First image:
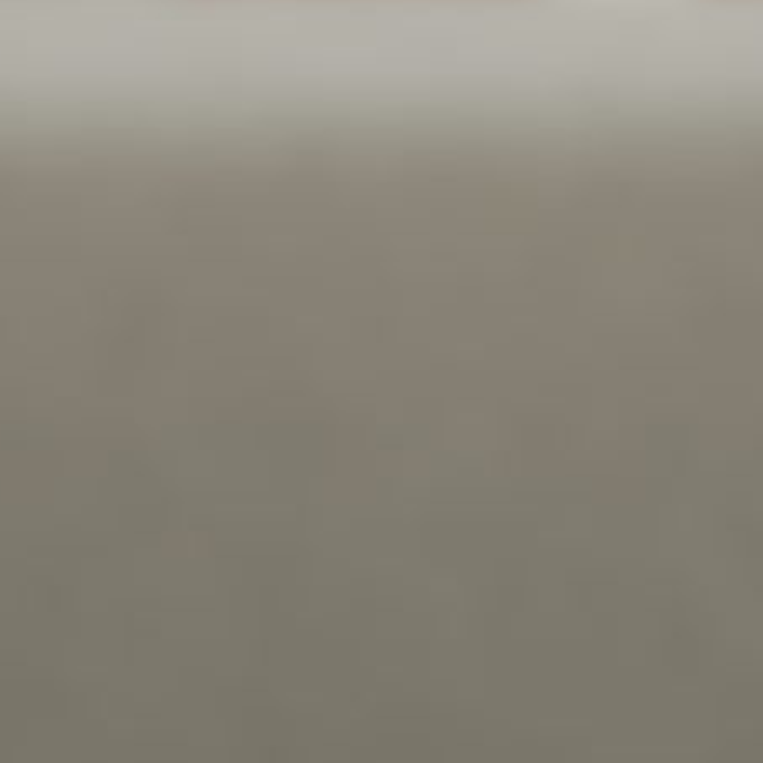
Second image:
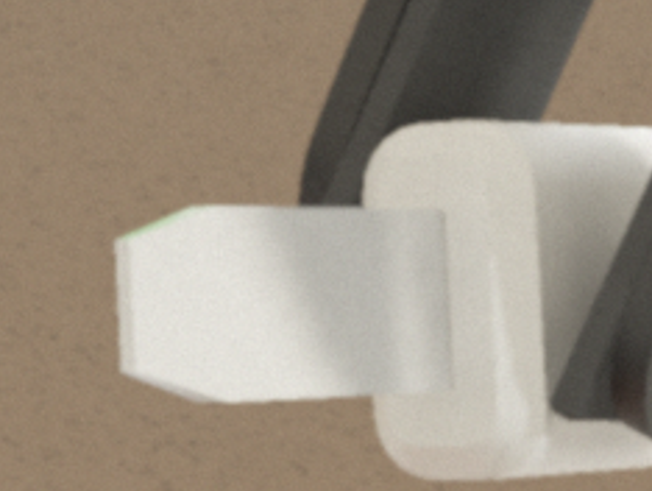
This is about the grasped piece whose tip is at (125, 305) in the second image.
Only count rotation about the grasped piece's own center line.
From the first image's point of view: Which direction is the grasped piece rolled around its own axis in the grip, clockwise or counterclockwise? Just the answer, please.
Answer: Clockwise
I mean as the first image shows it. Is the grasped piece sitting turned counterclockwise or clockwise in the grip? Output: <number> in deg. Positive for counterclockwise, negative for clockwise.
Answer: -28
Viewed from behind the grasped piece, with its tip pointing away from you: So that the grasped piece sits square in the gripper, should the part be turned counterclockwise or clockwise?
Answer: Counterclockwise
